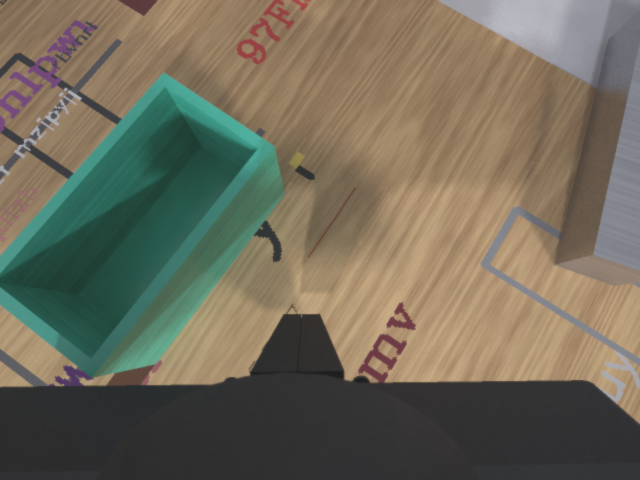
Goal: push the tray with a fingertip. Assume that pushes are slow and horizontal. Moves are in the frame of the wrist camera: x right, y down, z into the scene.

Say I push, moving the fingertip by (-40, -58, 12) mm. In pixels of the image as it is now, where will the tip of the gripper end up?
(208, 184)

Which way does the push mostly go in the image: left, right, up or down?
up

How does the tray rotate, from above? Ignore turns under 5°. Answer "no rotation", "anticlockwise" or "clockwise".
anticlockwise
